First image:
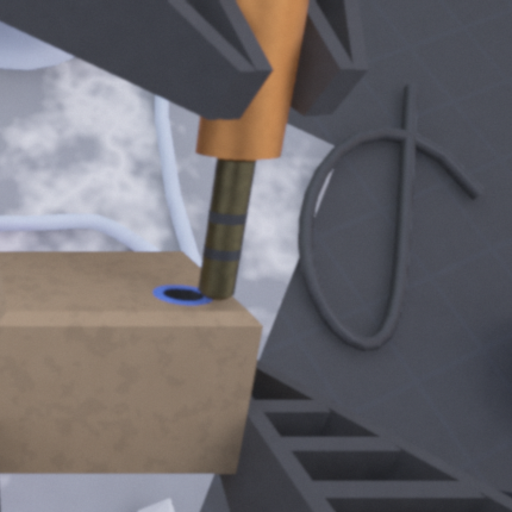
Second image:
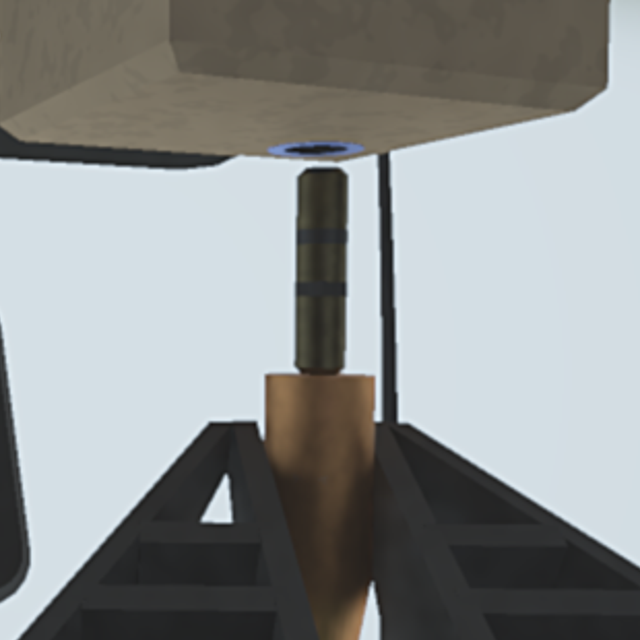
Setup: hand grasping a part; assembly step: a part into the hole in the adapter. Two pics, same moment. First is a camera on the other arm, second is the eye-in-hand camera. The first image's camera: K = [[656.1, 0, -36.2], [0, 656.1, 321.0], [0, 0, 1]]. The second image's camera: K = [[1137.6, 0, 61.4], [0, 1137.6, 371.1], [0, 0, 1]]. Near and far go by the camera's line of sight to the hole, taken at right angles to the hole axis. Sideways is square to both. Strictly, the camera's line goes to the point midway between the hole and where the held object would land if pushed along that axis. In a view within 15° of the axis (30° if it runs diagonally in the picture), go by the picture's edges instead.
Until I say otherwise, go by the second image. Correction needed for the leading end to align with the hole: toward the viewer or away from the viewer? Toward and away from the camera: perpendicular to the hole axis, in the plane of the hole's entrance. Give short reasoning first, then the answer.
The second image: leading end at (322,168), hole at (315,149)
The first image: leading end at (215,296), hole at (182,294)
Let g be the gap along the axis, d the offset away from the second image's camera, and s the offset to the right in the second image
s ≈ 0.5 mm
In the second image it looks 1.3 mm out along the axis: 0.99 g + 0.15 d = 1.3
In the first image it looks 3.1 mm across the axis (right is positive): 0.81 d + 0.58 s = 3.1
Solving: g = 0.8 mm, d = 3.5 mm
Answer: Toward
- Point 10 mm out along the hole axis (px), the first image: (195,199)
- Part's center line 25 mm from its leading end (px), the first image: (257,23)
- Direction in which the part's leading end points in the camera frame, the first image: [0.00, 0.93, 0.38]
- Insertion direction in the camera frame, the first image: [0.00, 0.93, 0.38]
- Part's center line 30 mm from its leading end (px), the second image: (315,606)
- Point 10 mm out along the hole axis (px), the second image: (313,303)
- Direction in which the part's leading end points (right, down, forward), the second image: [0.01, -1.00, -0.04]
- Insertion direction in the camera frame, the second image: [0.01, -1.00, -0.04]
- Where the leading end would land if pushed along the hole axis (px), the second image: (322,156)
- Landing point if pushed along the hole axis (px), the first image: (214,303)
